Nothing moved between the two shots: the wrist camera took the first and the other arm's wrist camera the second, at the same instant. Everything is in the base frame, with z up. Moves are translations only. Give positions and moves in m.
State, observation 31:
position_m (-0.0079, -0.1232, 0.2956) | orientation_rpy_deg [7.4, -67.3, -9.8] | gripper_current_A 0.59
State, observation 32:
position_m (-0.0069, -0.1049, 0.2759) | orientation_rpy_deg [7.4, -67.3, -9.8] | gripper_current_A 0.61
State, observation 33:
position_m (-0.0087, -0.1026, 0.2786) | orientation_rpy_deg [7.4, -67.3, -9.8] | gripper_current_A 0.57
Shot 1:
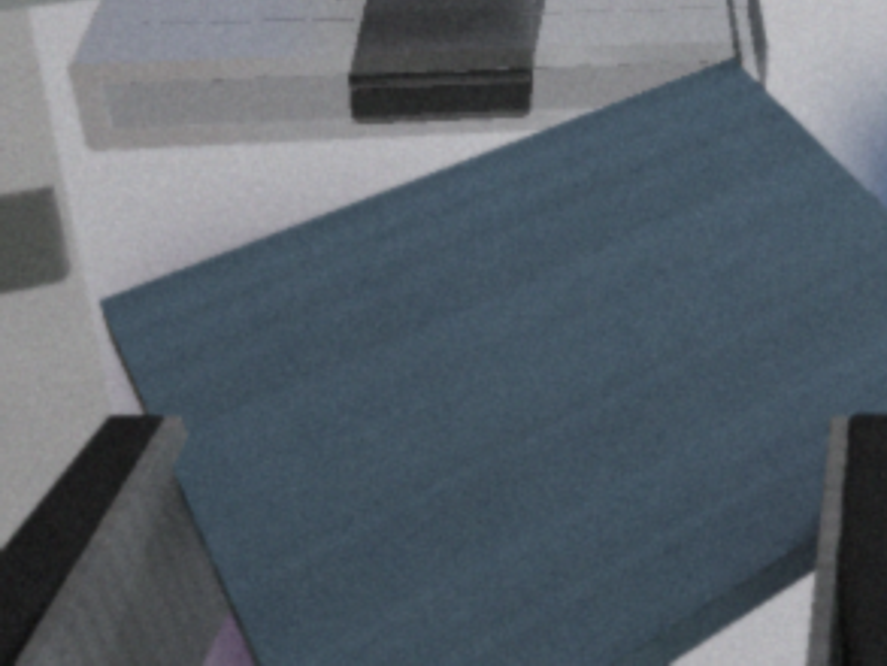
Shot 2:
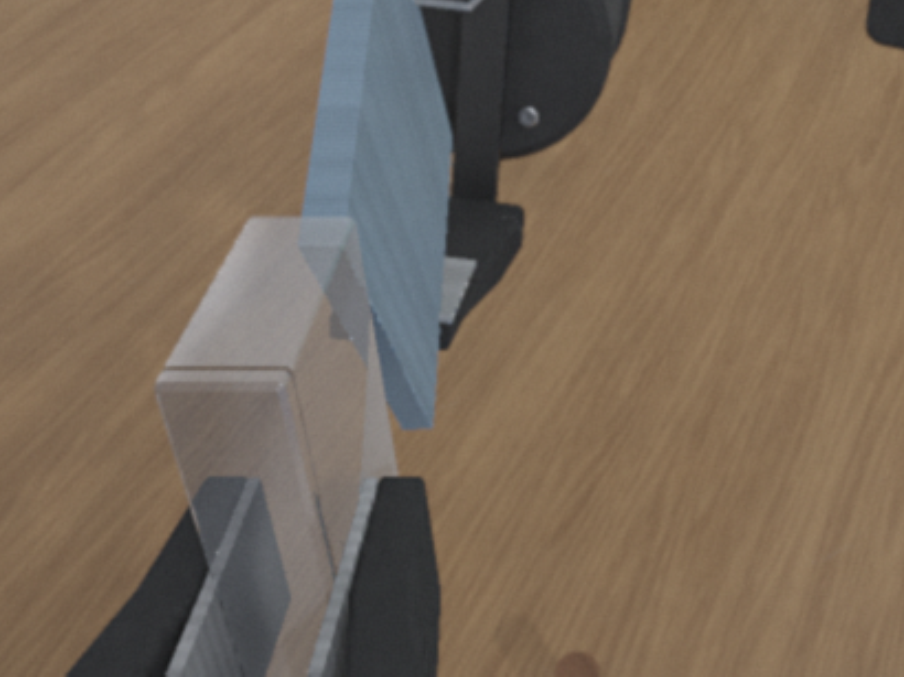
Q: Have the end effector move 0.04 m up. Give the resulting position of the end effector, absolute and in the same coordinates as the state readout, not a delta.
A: (-0.0087, -0.1026, 0.3186)
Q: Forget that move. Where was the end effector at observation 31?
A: (-0.0079, -0.1232, 0.2956)
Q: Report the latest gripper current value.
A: 0.57 A
